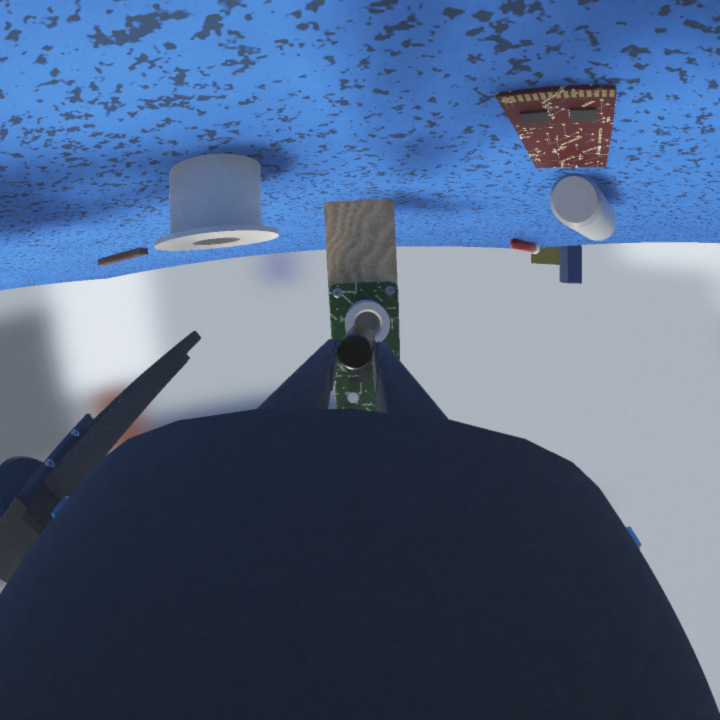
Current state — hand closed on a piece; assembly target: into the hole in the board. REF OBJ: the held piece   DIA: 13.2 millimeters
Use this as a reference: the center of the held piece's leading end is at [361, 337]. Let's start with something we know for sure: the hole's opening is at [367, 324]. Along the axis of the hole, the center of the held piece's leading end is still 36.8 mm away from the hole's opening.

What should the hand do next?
Swing the piece's tail end 5° to the right and 3° toward the bottom of the picture, pivoting on its tip. Move the piece 4.8 mm to the right. Then push it straight in.
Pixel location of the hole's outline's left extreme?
[354, 324]
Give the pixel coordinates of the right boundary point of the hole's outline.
[380, 324]
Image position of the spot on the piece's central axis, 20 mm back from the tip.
[358, 343]
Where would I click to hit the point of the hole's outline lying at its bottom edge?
[367, 337]
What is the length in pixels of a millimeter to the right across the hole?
1.7
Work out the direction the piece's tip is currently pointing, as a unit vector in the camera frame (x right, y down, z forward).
[0.08, -0.18, 0.98]
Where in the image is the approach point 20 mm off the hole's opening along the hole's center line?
[369, 330]
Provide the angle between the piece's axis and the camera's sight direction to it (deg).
9°
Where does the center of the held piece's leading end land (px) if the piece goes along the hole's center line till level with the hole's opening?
[359, 325]
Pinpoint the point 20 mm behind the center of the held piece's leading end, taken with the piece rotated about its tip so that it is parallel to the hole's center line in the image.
[362, 346]
